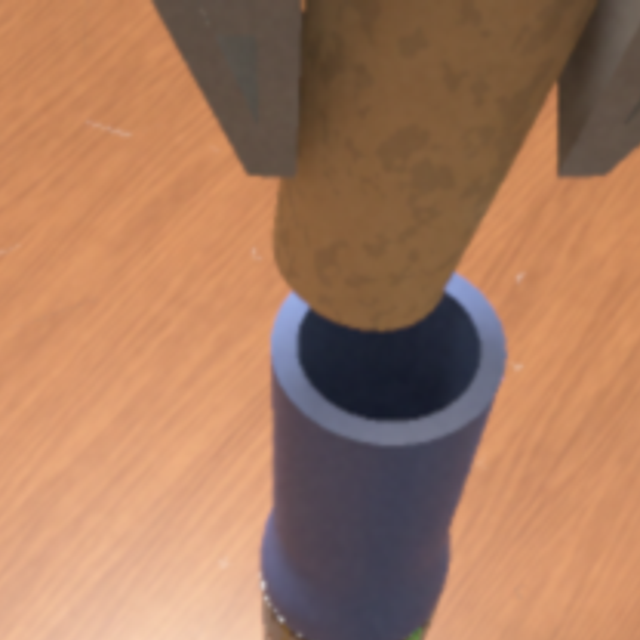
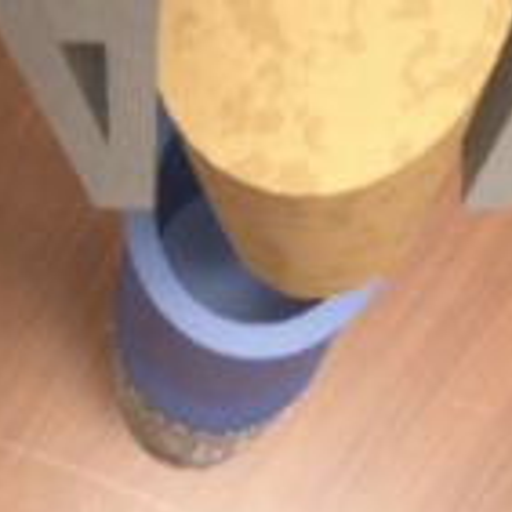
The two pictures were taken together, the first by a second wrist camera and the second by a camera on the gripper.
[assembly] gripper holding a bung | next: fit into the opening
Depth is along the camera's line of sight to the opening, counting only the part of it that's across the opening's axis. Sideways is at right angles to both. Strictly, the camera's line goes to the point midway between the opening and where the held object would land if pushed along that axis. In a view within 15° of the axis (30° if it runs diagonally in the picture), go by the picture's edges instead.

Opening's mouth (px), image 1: [388, 345]
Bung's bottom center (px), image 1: [360, 255]
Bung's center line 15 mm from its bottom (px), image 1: [402, 125]
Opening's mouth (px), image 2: [263, 203]
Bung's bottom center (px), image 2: [325, 178]
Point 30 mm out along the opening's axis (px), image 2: [310, 75]
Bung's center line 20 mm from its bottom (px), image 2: [326, 82]
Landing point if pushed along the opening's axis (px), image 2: [305, 217]
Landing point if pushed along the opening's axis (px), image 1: [352, 336]

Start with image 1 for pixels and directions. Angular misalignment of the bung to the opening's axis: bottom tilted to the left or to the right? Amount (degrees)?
10.4° left

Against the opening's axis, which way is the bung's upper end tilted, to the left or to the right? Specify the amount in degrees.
10.4° right

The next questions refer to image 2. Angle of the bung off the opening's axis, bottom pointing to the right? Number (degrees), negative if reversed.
+9.8
